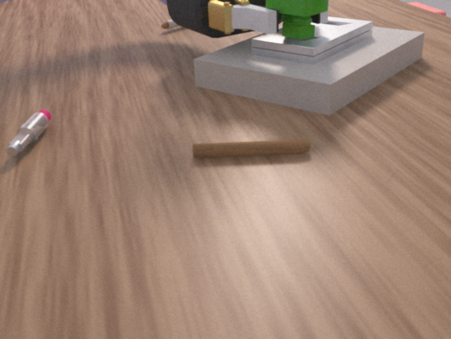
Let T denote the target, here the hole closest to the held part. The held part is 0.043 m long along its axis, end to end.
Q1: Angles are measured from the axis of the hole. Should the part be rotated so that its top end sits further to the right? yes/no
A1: no
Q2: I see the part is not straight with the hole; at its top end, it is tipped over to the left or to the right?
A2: It is tipped to the right.
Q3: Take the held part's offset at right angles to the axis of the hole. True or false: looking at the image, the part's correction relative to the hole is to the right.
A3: True
